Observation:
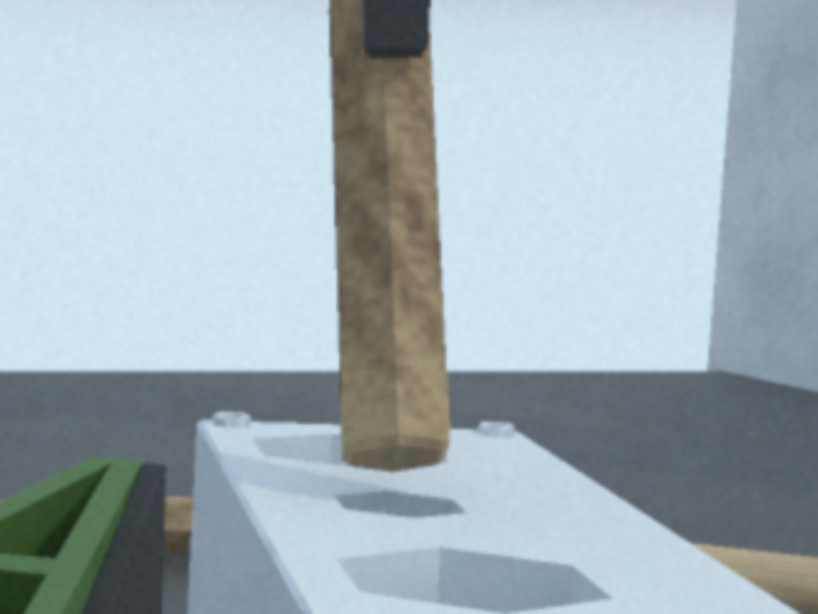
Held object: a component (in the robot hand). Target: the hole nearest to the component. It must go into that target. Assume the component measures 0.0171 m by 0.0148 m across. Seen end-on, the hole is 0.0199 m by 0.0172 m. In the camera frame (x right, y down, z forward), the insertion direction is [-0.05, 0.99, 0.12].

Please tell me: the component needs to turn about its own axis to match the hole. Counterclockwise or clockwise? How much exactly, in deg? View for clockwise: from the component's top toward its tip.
Counterclockwise, 8°
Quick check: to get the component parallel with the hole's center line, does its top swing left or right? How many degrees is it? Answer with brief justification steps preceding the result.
Tip at (395, 458)
50 mm back along its center line: (383, 135)
If it were straight, that would be at (417, 100)
The difference has a component of 33.8 px left
At about 7.01 px/mm, that's 33.8 / 7.01 = 4.8 mm
Its top leans asin(4.8 / 50) = 6° that way, so its tip points right
Answer: Right, 6°
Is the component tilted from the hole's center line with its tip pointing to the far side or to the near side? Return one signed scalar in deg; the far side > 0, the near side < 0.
-25
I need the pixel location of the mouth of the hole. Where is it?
(399, 504)
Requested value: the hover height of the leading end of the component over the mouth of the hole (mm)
5.8 mm
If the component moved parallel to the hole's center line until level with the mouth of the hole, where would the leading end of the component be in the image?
(393, 499)
